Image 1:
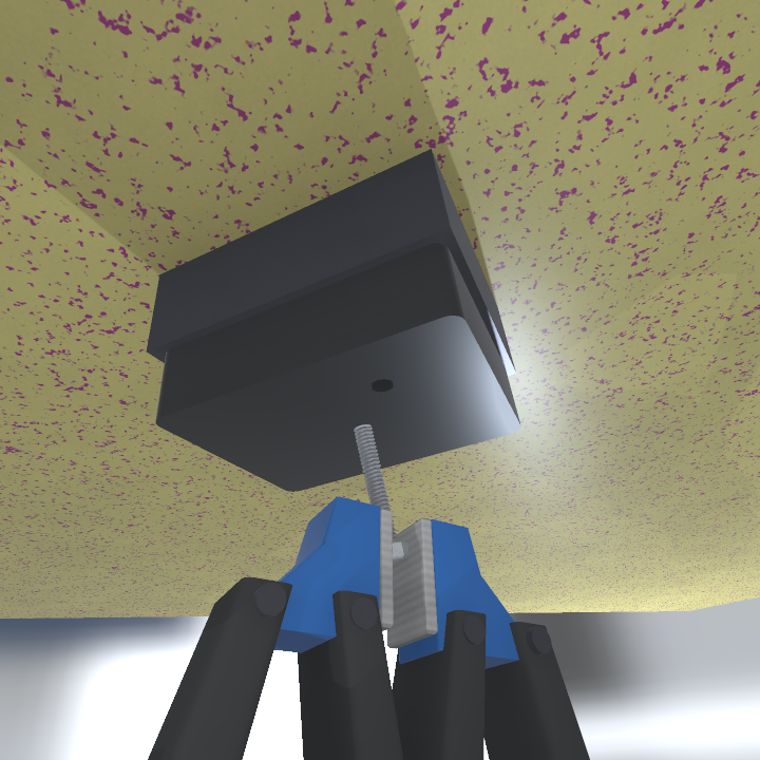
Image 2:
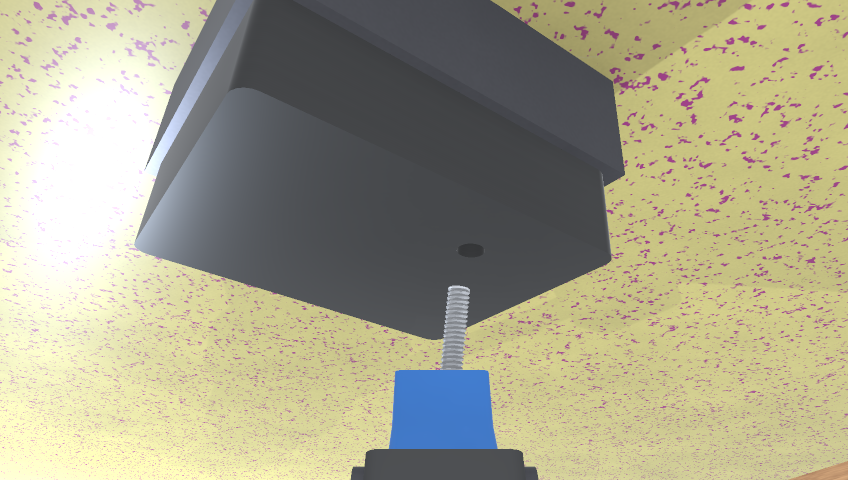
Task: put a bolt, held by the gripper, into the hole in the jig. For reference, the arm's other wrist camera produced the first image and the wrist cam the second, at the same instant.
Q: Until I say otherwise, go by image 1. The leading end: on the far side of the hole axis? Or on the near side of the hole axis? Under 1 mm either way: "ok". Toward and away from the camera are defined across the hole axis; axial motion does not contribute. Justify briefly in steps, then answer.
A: Image 1: leading end at (362, 427), hole at (382, 385)
Image 2: leading end at (459, 288), hole at (470, 250)
Let g be the gap along the axis, d the offset away from image 1's camera, and s the offset to the right in image 1
s ≈ -5.2 mm
In image 1 it looks 8.3 mm out along the axis: 0.85 g + 0.52 d + 0.01 s = 8.3
In image 2 it looks -1.9 mm across the axis (right is positive): -0.87 d + 0.49 s = -1.9
Solving: g = 10.3 mm, d = -0.7 mm
Answer: ok

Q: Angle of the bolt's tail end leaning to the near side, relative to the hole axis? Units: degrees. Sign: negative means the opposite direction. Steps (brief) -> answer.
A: If it were straight, the bolt would be seen about 63° from end-on
It's seen about 72° from end-on
Its tail end leans 72 - 63 = 9° to the far side, so its leading end points to the near side
Answer: -9

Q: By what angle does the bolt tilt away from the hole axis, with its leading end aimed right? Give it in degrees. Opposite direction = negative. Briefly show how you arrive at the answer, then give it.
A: Leading end at (362, 427)
20 mm back along its center line: (383, 522)
If it were straight, that would be at (370, 520)
The difference has a component of 12.6 px right
At about 5.16 px/mm, that's 12.6 / 5.16 = 2.4 mm
Its tail end leans asin(2.4 / 20) = 7° that way, so its leading end points left
Answer: -7

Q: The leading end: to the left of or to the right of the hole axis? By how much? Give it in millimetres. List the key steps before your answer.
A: Leading end at (362, 427), hole at (382, 385)
Gap along the axis ≈ 10.3 mm
Pushed straight in, it lands at (358, 386)
Its miss has a component of 23.2 px left
Scale that way ≈ 4.49 px/mm
Offset = 23.2 / 4.49 = 5.2 mm
Answer: 5.2 mm left
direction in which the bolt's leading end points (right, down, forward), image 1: [-0.22, -0.89, 0.39]
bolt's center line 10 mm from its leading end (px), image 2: (453, 345)
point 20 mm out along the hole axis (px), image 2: (468, 351)
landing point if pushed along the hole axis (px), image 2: (460, 237)

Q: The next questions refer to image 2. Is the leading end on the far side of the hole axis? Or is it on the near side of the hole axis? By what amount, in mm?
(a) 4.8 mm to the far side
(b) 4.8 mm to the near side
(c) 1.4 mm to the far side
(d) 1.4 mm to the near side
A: b

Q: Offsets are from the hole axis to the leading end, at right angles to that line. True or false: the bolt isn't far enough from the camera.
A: True
